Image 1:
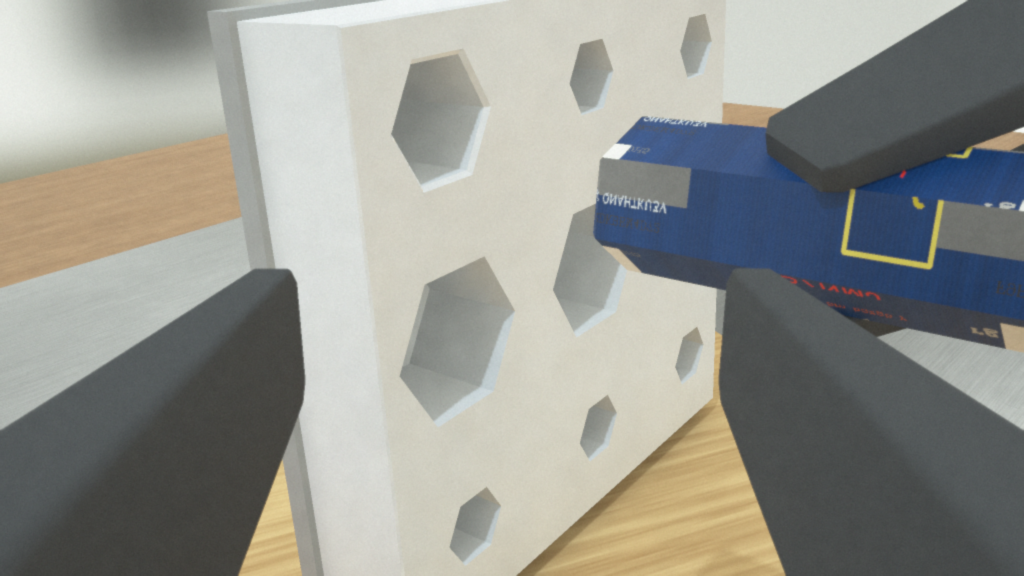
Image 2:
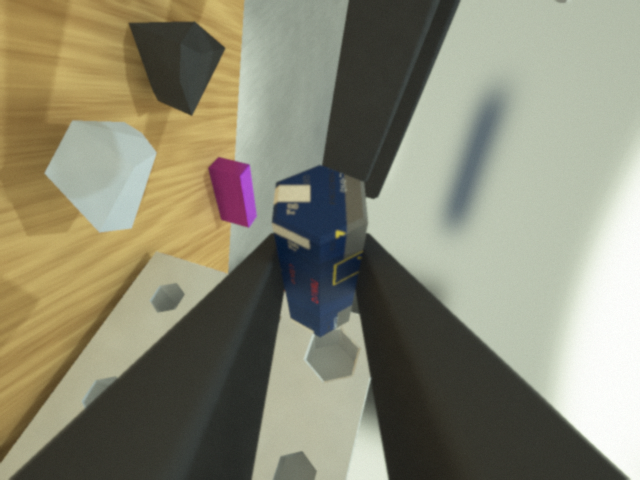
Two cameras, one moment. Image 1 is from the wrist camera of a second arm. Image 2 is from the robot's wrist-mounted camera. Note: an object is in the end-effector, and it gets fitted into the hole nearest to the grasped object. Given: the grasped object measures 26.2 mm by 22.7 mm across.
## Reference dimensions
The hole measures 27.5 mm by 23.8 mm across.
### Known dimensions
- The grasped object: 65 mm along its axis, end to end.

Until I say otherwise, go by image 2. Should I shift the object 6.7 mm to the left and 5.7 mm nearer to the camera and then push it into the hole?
No. That move goes the wrong way. Twist the object 19 degrees clockwise, as seen from its back end. Shift the object 6.7 mm to the right and 5.7 mm nearer to the camera. Then slide it straight in.
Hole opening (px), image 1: (443, 120)
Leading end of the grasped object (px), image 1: (628, 193)
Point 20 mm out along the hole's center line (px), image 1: (524, 129)
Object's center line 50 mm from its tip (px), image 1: (940, 240)
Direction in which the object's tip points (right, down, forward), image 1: [-0.79, -0.19, 0.58]
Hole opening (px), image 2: (332, 353)
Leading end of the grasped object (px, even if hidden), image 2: (320, 306)
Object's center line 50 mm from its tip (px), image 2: (320, 234)
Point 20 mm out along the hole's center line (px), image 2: (333, 340)
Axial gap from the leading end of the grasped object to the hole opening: 44.6 mm
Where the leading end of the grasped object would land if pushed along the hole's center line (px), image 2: (320, 341)
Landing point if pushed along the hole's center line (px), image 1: (434, 163)

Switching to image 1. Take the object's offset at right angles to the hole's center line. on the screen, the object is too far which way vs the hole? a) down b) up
a

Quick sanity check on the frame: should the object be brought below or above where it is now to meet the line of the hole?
Above
